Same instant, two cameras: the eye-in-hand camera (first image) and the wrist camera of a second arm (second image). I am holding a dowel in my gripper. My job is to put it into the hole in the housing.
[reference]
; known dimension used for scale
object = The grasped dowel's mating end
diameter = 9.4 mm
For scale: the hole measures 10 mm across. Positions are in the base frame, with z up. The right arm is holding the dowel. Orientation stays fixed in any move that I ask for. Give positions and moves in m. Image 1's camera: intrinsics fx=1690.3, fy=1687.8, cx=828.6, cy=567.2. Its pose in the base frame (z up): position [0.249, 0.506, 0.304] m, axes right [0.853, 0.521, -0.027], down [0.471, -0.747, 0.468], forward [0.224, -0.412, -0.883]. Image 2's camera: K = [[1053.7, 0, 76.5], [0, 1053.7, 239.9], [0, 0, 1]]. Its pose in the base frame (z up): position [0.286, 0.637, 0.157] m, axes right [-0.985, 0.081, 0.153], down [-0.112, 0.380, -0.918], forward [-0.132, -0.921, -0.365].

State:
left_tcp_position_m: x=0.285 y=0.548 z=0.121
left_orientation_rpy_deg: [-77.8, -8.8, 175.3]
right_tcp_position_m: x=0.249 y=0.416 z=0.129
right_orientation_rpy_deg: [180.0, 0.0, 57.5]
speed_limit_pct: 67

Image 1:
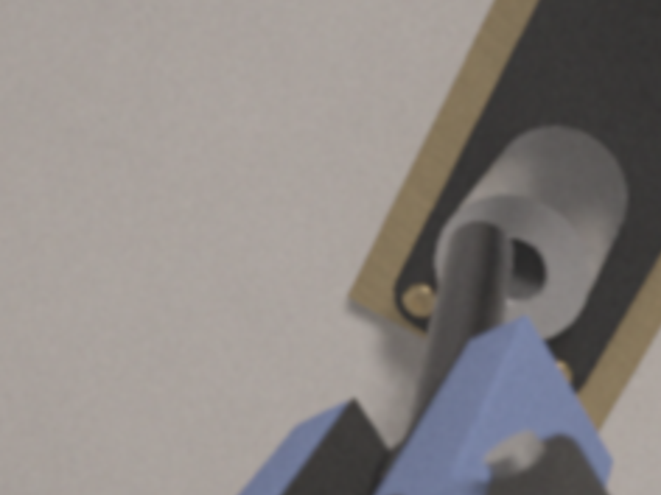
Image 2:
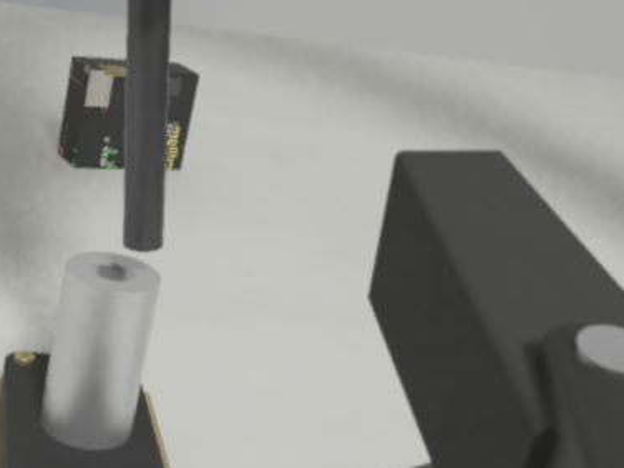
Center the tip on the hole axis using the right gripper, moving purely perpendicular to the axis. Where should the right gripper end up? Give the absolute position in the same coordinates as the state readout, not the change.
x=0.254 y=0.412 z=0.129
